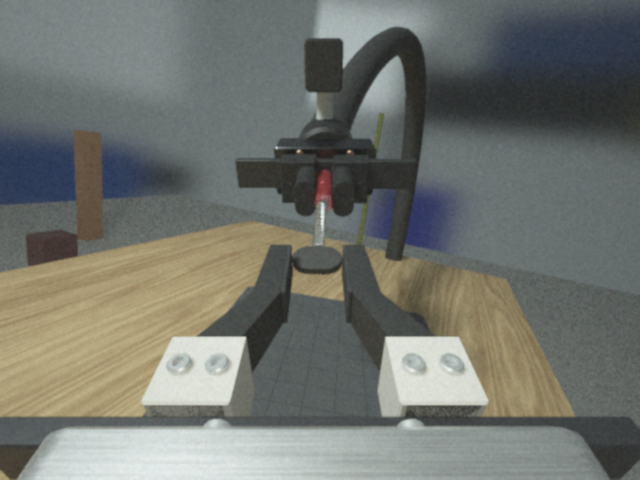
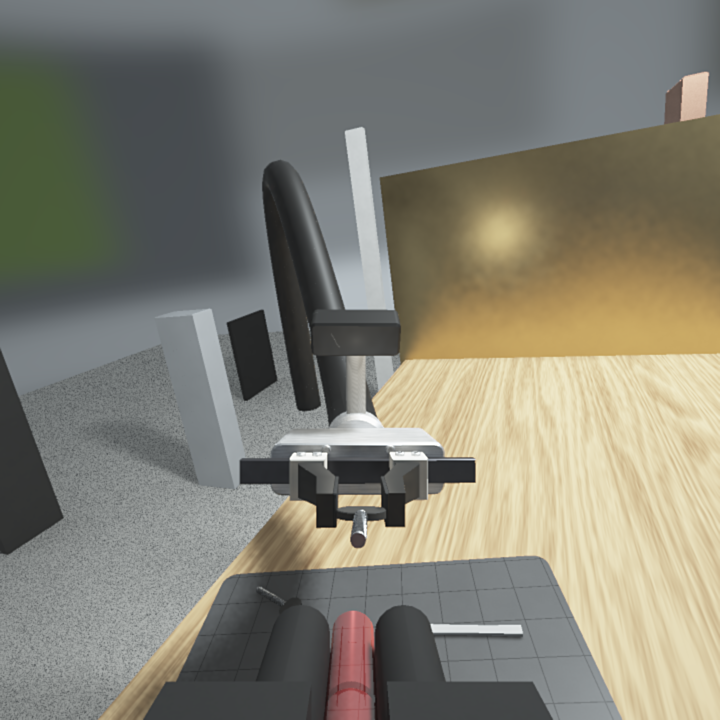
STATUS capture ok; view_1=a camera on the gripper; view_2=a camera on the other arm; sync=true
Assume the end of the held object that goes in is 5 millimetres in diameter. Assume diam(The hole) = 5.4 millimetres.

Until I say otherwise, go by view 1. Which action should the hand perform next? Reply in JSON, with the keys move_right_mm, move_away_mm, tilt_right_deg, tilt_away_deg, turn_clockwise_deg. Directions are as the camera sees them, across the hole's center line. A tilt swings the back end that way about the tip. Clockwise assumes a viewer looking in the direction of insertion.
{"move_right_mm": 1.4, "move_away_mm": 10.6, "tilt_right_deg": 1, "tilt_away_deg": -8, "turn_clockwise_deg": 0}
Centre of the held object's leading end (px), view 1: [321, 206]
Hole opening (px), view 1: [324, 205]
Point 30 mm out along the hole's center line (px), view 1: [323, 231]
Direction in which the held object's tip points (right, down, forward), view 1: [0.04, -0.61, 0.79]
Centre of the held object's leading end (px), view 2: [358, 540]
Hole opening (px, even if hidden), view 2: [353, 630]
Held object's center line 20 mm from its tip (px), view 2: [359, 524]
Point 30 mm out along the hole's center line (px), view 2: [354, 569]
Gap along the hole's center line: 25.4 mm
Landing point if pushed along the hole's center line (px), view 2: [357, 584]
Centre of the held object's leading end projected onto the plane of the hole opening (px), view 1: [322, 186]
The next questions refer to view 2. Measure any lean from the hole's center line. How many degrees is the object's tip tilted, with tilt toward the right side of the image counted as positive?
-2°
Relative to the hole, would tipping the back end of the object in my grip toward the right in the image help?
No
